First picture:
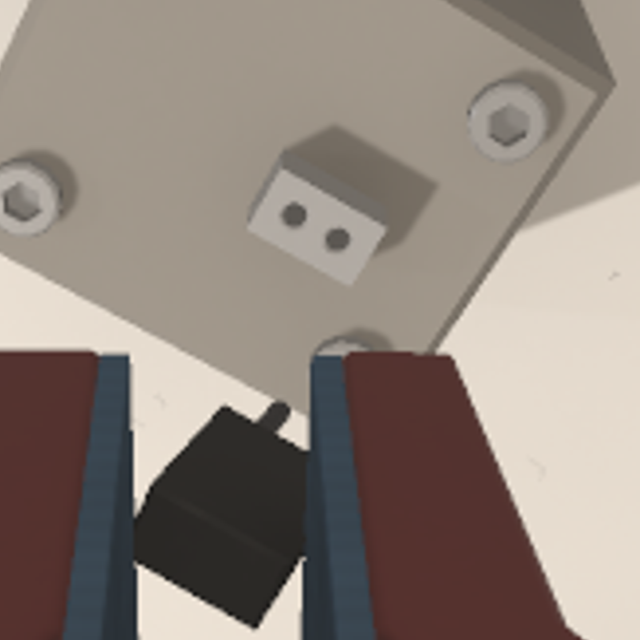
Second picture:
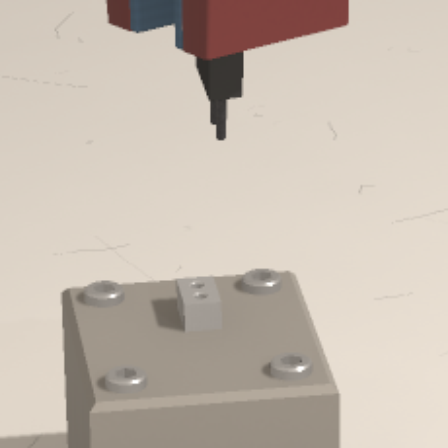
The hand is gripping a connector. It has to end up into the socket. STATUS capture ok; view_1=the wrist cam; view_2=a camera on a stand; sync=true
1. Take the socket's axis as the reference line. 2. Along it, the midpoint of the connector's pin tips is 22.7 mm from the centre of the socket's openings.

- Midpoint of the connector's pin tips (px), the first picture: [305, 425]
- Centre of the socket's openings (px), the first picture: [316, 228]
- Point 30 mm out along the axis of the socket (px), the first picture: [303, 425]
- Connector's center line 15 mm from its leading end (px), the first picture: [233, 519]
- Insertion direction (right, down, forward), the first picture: [0.05, -0.55, 0.83]
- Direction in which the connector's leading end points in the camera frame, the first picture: [0.28, -0.42, 0.86]
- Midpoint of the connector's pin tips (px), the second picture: [218, 129]
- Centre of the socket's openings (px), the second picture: [198, 290]
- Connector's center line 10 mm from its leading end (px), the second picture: [219, 68]
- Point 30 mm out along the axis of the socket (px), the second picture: [193, 84]
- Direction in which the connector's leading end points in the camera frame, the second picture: [0.03, 0.74, 0.67]
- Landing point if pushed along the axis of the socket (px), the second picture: [221, 283]
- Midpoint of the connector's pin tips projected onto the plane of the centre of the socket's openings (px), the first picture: [314, 279]
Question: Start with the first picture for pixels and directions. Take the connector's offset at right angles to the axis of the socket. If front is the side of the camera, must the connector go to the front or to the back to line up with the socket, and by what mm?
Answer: To the front, 3.7 mm.
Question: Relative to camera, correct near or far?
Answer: Near
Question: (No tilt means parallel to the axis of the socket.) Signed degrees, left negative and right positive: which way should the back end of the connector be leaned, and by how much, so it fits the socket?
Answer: +13°
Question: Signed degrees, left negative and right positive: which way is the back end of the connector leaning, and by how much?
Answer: -13°
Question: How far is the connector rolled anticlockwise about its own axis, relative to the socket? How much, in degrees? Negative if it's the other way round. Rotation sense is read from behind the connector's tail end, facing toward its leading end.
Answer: 5
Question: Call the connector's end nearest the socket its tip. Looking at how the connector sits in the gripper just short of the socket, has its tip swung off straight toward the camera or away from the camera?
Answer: Its tip has swung 7° away from the camera.
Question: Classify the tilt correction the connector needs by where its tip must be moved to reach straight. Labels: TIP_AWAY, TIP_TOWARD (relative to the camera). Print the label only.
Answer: TIP_TOWARD
